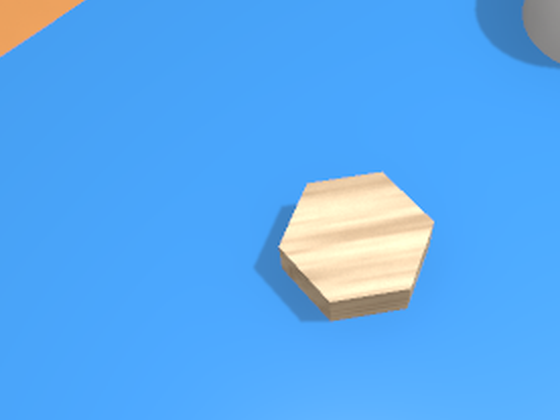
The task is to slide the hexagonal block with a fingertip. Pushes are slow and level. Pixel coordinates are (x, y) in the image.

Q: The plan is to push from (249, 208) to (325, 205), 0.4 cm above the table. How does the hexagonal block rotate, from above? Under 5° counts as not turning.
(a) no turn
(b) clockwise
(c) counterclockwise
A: b

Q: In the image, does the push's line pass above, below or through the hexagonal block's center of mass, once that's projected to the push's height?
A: Above it

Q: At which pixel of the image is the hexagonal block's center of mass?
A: (356, 245)

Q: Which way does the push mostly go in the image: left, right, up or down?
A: right
